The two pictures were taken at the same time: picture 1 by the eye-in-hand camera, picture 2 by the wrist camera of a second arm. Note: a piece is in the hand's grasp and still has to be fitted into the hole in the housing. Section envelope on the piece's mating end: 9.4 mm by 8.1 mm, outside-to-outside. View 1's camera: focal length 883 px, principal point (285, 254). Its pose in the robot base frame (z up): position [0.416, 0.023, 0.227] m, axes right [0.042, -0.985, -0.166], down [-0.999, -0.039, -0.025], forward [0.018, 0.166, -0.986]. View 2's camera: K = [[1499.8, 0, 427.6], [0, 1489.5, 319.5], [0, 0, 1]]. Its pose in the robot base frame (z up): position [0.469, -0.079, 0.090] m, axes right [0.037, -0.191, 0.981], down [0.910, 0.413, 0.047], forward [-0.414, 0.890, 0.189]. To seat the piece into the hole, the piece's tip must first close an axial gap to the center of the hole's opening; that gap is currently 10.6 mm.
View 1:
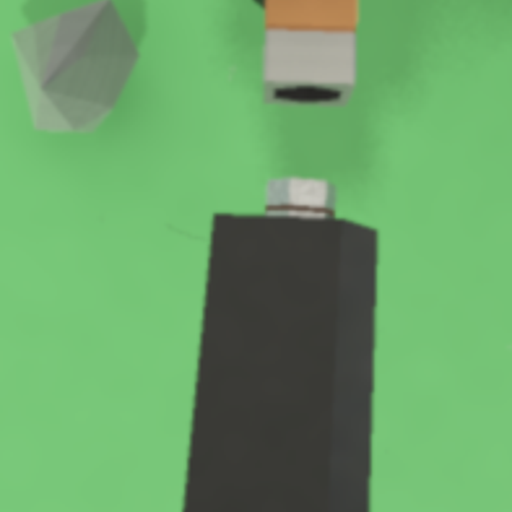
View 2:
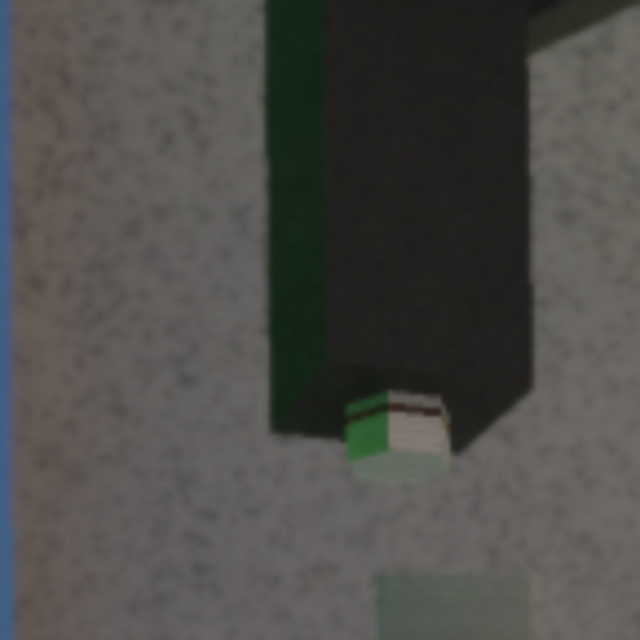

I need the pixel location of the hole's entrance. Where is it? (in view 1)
(307, 94)
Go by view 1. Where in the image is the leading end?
(302, 182)
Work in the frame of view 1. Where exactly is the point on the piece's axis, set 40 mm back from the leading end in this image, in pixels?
(282, 487)
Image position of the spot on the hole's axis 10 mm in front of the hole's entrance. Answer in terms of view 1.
(305, 172)
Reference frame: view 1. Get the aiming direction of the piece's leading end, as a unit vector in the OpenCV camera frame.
[0.07, -1.00, 0.03]
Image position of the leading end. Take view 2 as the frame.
(398, 468)
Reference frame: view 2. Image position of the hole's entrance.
(455, 590)
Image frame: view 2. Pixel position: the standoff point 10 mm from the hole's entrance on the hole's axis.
(454, 474)
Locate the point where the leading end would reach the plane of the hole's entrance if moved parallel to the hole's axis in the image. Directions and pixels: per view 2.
(397, 590)
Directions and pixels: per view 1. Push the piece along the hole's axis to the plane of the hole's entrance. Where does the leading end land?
(304, 102)
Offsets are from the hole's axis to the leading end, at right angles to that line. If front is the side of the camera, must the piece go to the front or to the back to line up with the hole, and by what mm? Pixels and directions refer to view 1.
To the front, 4.7 mm.
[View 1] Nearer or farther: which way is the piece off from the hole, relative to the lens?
Farther
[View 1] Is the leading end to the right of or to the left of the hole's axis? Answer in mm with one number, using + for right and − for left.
-0.3
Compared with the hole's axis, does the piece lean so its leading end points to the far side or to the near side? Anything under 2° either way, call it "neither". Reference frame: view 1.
neither
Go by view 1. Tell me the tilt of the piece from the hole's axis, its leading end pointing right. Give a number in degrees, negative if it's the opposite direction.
2.2
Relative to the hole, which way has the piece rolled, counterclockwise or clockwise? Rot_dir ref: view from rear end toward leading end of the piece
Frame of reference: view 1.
counterclockwise
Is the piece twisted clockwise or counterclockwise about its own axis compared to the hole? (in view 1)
counterclockwise
